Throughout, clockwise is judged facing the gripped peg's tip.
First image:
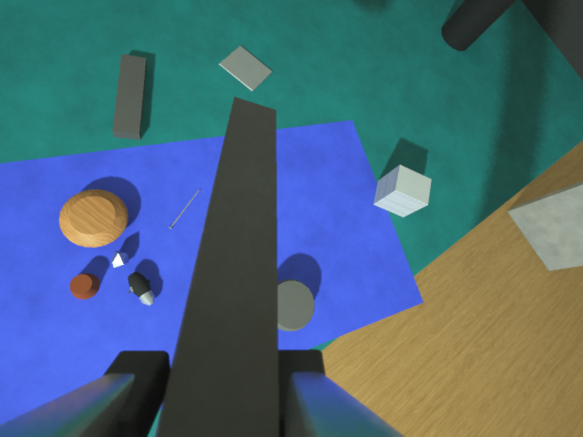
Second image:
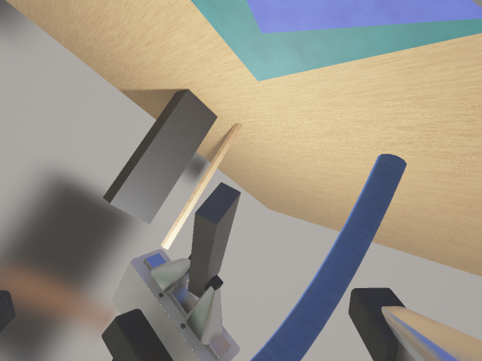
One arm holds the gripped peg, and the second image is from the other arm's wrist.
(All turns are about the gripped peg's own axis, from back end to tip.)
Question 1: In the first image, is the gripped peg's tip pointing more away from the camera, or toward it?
Away
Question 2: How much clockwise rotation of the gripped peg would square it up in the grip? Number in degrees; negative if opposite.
19
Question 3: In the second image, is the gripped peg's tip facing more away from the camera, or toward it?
Toward
